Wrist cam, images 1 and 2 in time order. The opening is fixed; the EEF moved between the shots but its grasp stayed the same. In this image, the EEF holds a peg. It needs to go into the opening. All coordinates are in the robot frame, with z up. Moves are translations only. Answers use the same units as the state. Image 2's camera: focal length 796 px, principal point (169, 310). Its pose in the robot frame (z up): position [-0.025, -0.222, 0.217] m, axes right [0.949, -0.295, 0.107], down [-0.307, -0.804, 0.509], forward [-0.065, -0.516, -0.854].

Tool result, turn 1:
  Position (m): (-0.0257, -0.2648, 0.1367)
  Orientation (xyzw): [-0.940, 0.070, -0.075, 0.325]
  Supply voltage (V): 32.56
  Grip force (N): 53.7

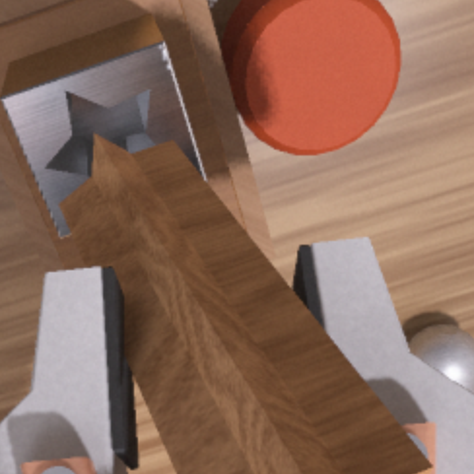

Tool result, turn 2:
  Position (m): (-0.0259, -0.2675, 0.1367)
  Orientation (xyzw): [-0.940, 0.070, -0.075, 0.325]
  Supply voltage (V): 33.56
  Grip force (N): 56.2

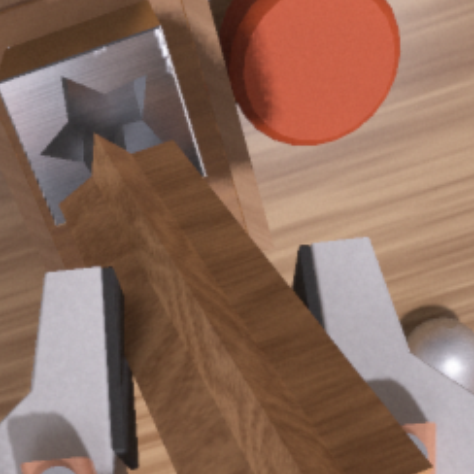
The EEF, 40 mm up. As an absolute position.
(-0.0259, -0.2675, 0.1767)
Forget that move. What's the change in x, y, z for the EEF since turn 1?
(-0.0002, -0.0027, 0.0000)
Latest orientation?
[-0.940, 0.070, -0.075, 0.325]
